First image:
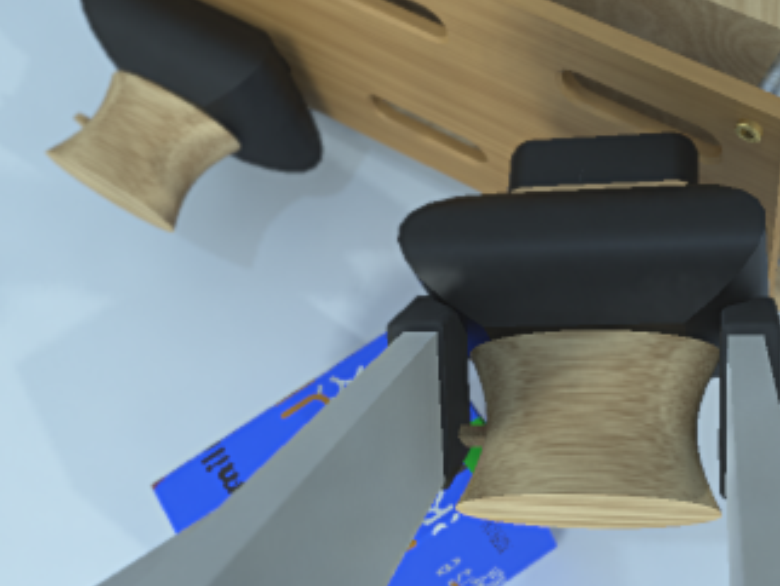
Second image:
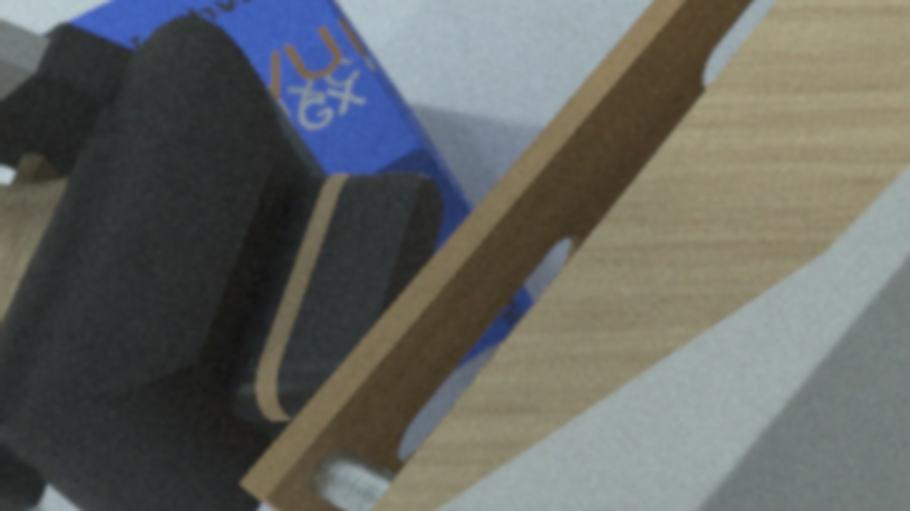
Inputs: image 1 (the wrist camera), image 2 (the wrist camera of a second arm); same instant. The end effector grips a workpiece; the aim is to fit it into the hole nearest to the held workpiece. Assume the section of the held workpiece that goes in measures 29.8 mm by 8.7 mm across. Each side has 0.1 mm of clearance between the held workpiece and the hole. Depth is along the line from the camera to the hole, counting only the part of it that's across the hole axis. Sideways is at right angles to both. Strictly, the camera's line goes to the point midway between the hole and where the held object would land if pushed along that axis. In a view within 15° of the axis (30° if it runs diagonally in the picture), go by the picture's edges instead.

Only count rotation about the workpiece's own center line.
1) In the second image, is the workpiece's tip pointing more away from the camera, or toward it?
toward
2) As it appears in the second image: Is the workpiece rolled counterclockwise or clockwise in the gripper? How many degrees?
clockwise, 4°
